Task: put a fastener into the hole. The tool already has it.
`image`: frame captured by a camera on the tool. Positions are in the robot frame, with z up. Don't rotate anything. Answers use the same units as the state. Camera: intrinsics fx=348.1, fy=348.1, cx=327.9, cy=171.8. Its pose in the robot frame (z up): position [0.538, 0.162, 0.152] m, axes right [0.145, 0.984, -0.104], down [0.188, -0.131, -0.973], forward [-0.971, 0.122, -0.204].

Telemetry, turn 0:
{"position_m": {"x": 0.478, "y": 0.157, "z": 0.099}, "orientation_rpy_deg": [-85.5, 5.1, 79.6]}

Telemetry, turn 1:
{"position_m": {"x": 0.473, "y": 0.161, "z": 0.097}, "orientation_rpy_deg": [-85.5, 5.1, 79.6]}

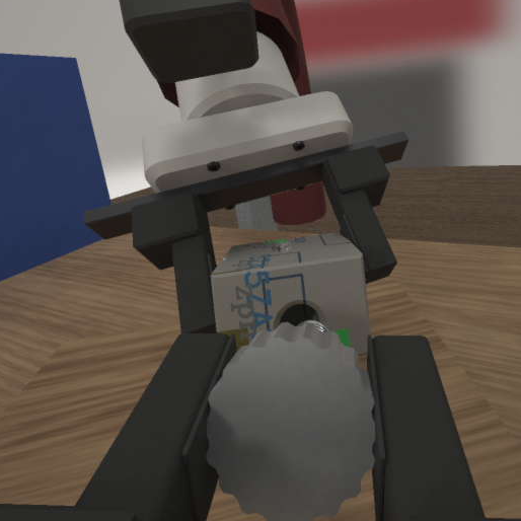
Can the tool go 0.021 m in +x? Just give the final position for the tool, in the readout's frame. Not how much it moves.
{"x": 0.494, "y": 0.161, "z": 0.097}
